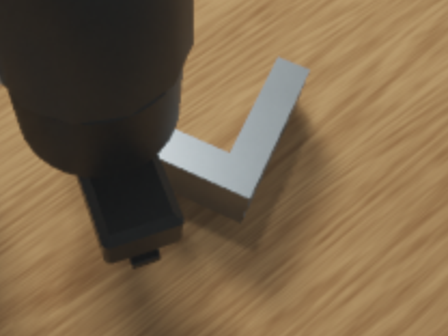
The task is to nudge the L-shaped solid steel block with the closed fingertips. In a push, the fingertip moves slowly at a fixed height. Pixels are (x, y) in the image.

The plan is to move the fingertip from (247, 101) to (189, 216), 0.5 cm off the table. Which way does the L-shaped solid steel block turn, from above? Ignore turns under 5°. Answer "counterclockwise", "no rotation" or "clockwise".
no rotation
